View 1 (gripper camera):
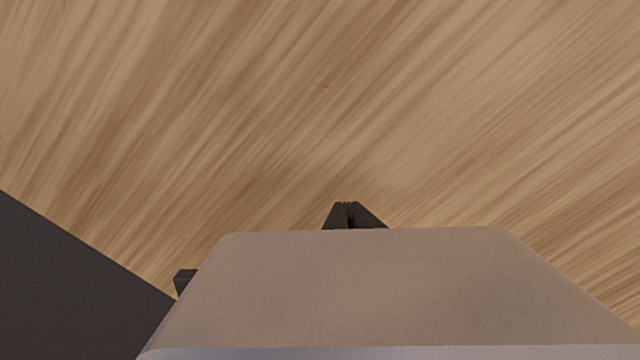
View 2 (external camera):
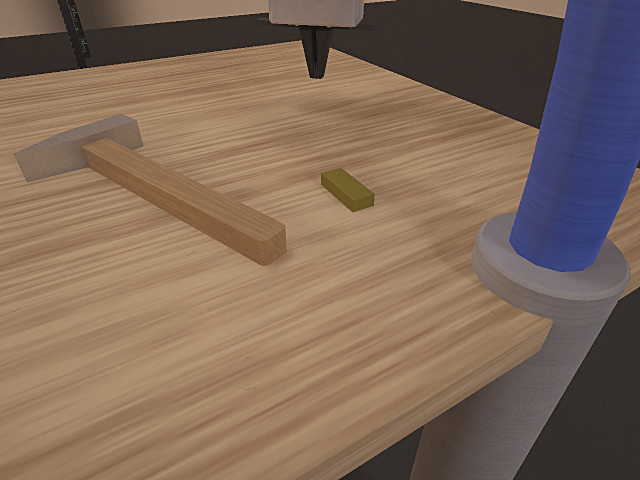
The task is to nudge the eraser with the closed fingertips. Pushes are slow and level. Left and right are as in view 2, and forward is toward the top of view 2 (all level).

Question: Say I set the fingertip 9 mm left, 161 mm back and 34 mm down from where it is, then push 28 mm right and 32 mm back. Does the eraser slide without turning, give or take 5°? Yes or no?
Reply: Yes
